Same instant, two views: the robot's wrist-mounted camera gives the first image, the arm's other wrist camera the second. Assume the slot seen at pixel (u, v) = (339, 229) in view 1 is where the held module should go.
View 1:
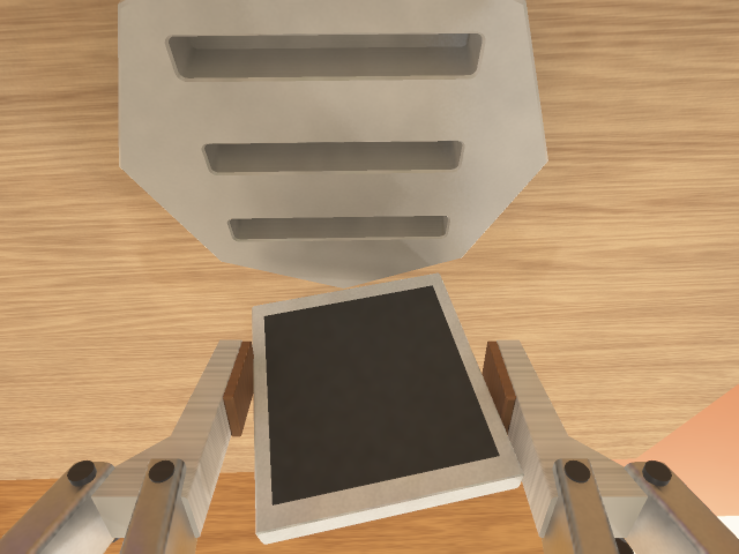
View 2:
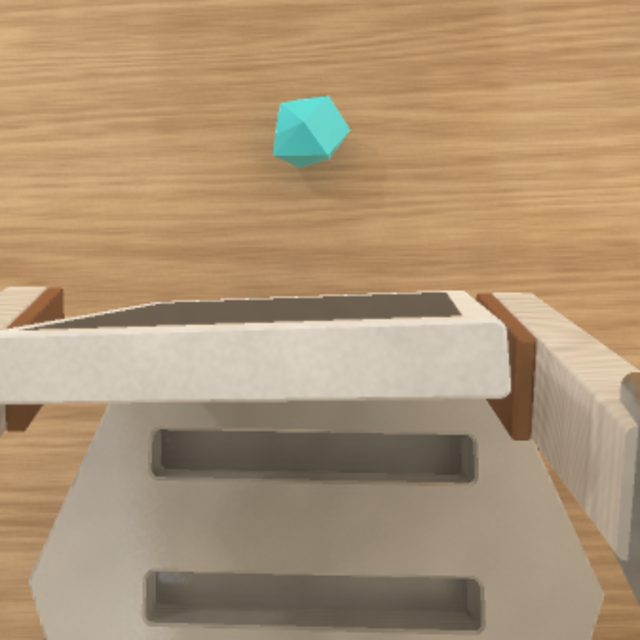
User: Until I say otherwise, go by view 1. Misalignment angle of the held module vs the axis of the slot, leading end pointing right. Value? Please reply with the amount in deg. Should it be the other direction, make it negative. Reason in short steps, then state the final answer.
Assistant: Leading end at (348, 296)
50 mm back along its center line: (381, 450)
If it were straight, that would be at (346, 464)
The difference has a component of 33.2 px right
At about 4.16 px/mm, that's 33.2 / 4.16 = 8.0 mm
Its rear end leans asin(8.0 / 50) = 9° that way, so its leading end points left
So: -9

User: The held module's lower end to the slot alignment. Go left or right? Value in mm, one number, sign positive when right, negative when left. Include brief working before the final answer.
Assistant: Leading end at (348, 296), slot at (339, 229)
Gap along the axis ≈ 5.5 mm
Pushed straight in, it lands at (348, 282)
Its miss has a component of 9.5 px right
Scale that way ≈ 3.4 px/mm
Offset = 9.5 / 3.4 = 2.8 mm
So: -2.8

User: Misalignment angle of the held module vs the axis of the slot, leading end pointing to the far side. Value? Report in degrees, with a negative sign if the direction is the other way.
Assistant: 9

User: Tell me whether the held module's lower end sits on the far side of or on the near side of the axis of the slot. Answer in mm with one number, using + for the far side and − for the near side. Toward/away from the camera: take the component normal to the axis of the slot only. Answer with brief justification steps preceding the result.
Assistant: Leading end at (348, 296), slot at (339, 229)
Gap along the axis ≈ 5.5 mm
Pushed straight in, it lands at (348, 282)
Its miss has a component of 52.8 px to the far side
Scale that way ≈ 2.14 px/mm
Offset = 52.8 / 2.14 = 24.7 mm
So: 24.7

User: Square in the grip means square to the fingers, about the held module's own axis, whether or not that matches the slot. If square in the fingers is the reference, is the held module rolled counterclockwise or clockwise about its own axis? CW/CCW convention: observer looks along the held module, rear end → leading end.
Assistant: Counterclockwise

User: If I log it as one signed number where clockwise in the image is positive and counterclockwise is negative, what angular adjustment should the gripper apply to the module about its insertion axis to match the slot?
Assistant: 3°

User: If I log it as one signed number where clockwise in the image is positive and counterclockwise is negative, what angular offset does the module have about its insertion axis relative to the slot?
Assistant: -3°

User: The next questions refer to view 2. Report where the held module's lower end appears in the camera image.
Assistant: (304, 317)

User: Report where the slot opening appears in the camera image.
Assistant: (312, 456)

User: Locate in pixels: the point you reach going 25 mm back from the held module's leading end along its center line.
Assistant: (280, 330)

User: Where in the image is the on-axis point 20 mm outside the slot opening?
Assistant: (316, 470)

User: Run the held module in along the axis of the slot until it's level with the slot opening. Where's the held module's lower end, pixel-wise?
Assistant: (303, 318)
